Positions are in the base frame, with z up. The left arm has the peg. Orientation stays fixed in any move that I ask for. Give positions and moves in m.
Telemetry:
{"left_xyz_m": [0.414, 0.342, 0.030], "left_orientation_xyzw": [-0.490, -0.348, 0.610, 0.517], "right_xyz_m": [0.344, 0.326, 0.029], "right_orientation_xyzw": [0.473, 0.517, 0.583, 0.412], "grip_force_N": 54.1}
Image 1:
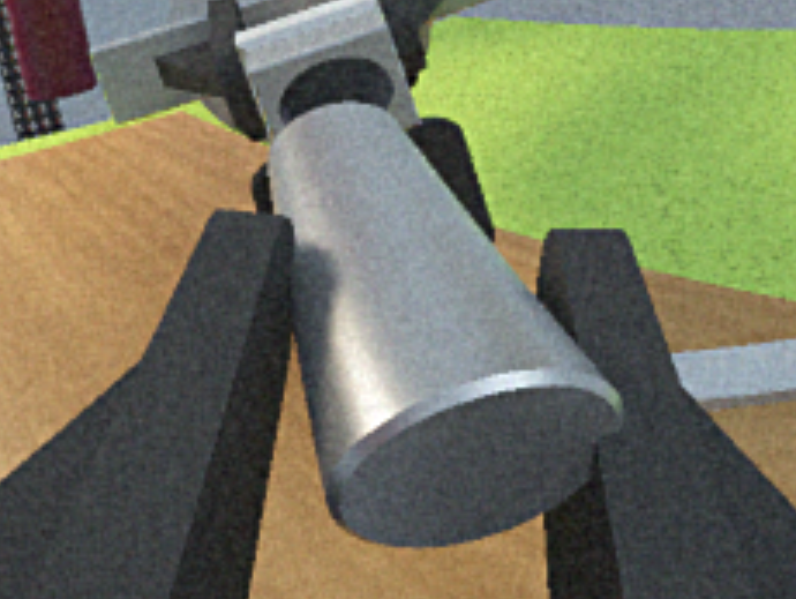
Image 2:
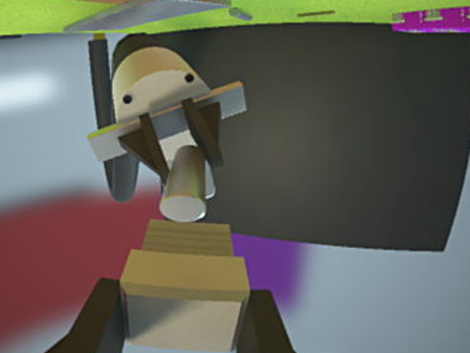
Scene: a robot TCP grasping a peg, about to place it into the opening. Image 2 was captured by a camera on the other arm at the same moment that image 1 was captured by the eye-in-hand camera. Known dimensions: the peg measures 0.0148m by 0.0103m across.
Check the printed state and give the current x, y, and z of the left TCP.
[0.414, 0.342, 0.030]
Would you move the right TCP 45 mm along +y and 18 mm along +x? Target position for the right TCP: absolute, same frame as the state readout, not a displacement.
[0.362, 0.371, 0.029]
